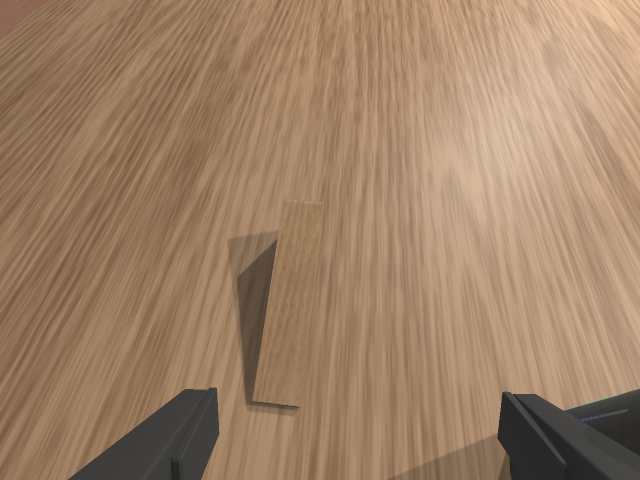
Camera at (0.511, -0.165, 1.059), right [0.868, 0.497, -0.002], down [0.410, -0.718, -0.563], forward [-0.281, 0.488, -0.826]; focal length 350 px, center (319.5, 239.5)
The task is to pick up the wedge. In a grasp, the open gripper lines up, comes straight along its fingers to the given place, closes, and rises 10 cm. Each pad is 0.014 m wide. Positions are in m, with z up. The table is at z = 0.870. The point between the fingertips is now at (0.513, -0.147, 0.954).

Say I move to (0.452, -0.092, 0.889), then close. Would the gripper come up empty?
No

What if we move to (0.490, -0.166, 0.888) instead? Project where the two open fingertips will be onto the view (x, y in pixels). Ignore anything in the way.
(182, 449) and (364, 452)

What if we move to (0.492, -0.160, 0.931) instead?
(157, 426) and (393, 429)

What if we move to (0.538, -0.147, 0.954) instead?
(295, 464) and (598, 468)
